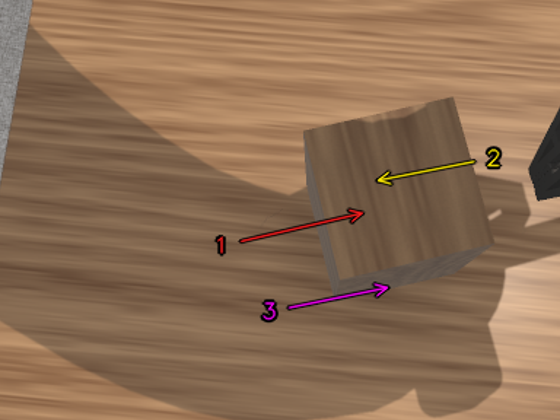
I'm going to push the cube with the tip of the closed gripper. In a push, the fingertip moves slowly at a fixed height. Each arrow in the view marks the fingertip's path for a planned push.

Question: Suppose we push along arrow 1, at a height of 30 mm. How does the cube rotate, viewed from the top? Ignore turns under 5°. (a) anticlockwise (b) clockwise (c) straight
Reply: c
